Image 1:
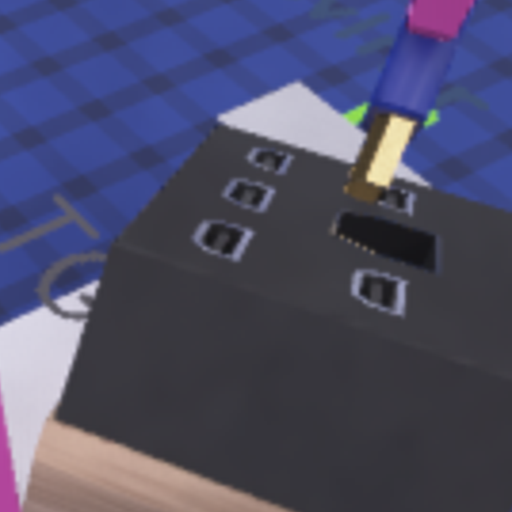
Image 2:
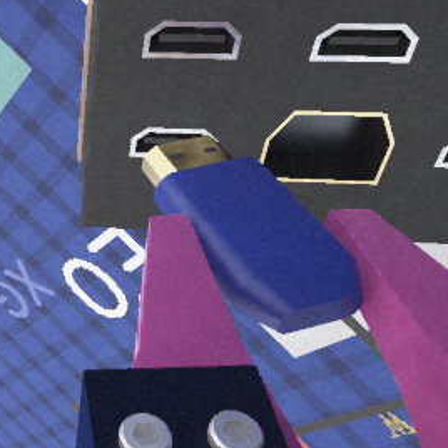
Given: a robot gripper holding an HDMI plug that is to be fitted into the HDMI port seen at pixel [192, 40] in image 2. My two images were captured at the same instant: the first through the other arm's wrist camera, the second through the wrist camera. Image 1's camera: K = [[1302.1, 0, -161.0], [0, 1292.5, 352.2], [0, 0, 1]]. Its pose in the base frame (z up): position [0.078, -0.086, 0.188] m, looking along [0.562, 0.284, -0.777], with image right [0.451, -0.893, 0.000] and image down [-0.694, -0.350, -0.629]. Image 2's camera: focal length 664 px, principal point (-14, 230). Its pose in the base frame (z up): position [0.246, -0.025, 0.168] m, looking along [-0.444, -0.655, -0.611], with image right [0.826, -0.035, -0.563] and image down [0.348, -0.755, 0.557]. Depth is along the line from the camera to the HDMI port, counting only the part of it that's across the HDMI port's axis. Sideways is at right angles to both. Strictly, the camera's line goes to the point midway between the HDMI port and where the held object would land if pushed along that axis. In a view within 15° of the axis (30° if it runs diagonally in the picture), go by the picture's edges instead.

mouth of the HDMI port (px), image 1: (221, 238)
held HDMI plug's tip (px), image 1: (362, 191)
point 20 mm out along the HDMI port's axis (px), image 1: (273, 98)
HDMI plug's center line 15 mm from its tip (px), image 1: (408, 82)
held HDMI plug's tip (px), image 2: (179, 150)
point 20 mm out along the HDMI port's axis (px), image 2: (207, 98)
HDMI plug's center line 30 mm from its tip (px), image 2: (280, 267)
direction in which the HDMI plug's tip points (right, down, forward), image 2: [-0.27, -0.64, 0.72]
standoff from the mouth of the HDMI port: 12.1 mm
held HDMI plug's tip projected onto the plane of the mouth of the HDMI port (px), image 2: (172, 113)
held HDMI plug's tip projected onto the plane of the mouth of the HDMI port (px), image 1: (328, 275)
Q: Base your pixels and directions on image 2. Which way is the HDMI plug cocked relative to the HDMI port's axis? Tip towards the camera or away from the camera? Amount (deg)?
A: towards, 9 deg
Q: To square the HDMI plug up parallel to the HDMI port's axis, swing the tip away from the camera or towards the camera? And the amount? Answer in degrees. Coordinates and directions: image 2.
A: away, 9 deg
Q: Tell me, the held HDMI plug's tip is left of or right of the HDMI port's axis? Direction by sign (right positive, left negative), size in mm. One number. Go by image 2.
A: -6.0
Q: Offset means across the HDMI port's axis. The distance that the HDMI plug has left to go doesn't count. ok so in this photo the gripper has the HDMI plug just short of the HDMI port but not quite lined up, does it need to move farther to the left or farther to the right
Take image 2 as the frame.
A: farther to the right
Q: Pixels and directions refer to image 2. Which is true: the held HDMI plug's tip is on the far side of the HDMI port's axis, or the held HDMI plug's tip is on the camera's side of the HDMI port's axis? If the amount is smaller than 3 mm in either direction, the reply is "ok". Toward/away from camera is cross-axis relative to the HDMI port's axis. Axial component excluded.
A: far side
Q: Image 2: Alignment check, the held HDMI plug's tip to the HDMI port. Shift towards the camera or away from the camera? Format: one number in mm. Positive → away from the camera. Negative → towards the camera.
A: -13.5
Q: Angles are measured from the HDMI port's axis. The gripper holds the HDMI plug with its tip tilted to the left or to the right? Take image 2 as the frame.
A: The tip is tilted to the left.
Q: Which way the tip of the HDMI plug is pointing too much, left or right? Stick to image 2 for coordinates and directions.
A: It points too much to the left.
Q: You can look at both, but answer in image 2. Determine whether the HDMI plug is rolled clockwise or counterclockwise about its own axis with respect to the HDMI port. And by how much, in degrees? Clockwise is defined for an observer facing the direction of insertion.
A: 0 deg
